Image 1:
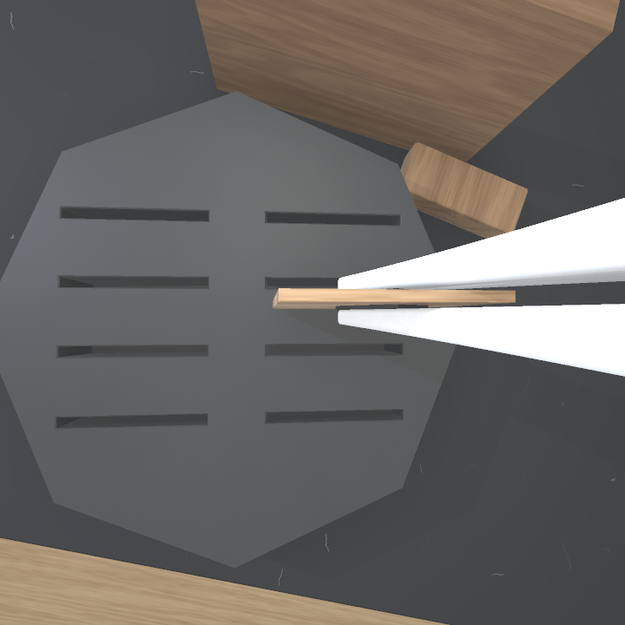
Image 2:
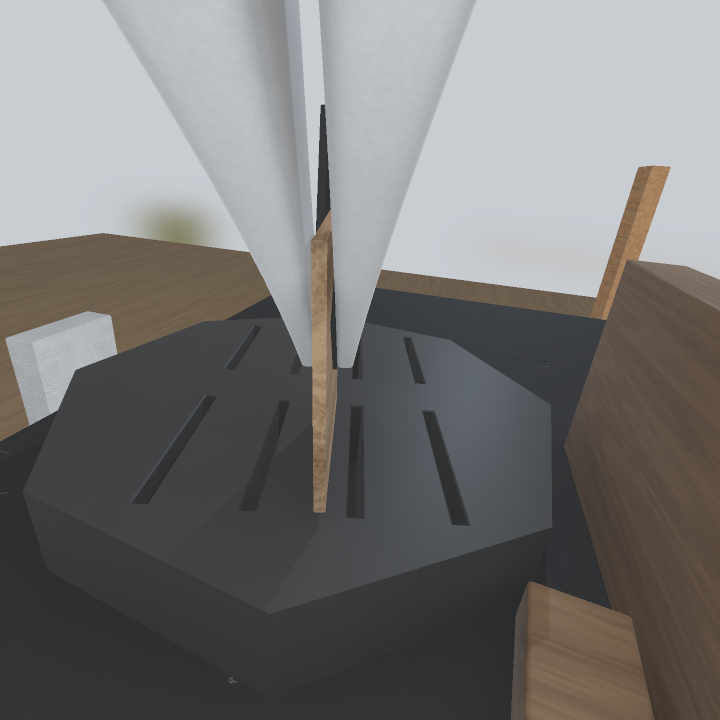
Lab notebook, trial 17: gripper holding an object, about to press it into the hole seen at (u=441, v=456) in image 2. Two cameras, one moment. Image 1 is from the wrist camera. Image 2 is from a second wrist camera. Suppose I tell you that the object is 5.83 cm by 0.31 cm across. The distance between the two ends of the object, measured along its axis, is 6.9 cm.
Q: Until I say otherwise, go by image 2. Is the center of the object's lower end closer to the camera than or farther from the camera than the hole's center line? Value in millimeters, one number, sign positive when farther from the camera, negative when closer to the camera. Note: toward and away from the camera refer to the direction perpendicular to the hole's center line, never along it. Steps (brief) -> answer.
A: Image 2: leading end at (327, 444), hole at (441, 456)
Image 1: leading end at (341, 305), hole at (334, 218)
Let g be the gap along the axis, d the offset away from image 2's camera, and s the offset to the right in image 2
s ≈ -37.4 mm
In image 2 it looks -4.9 mm out along the axis: 0.82 g + 0.56 d + 0.09 s = -4.9
In image 1 it looks 19.4 mm across the axis (right is positive): -0.94 d - 0.34 s = 19.4
Solving: g = 3.0 mm, d = -7.1 mm
Answer: -7.1
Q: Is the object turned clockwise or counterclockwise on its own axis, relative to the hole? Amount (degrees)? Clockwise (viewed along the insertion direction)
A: 0 deg
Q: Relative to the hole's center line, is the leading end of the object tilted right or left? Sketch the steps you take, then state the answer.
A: Leading end at (327, 444)
50 mm back along its center line: (328, 294)
If it were straight, that would be at (336, 293)
The difference has a component of 6.4 px left
At about 3.62 px/mm, that's 6.4 / 3.62 = 1.8 mm
Its top leans asin(1.8 / 50) = 2° that way, so its leading end points right
Answer: Right
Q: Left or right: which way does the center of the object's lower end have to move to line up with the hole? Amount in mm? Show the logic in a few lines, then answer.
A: Leading end at (327, 444), hole at (441, 456)
Gap along the axis ≈ 3.0 mm
Pushed straight in, it lands at (326, 452)
Its miss has a component of 113.9 px left
Scale that way ≈ 3.05 px/mm
Offset = 113.9 / 3.05 = 37.3 mm
Answer: Right, 37.3 mm
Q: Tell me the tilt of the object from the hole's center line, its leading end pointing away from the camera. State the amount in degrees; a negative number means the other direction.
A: +2
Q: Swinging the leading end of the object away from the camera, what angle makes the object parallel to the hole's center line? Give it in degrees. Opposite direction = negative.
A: -2
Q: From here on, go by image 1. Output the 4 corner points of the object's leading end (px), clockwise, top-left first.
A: (272, 301), (407, 301), (407, 308), (272, 308)
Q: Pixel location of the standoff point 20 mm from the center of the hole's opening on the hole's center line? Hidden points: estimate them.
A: (342, 202)
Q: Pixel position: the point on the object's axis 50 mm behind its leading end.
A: (377, 299)
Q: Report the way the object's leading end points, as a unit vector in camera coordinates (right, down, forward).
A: [-0.12, 0.00, 0.99]
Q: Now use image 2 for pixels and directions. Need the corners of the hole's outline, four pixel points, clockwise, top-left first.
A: (422, 410), (433, 411), (468, 524), (452, 523)
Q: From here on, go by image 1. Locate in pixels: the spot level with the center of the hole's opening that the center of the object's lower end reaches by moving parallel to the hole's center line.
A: (340, 305)
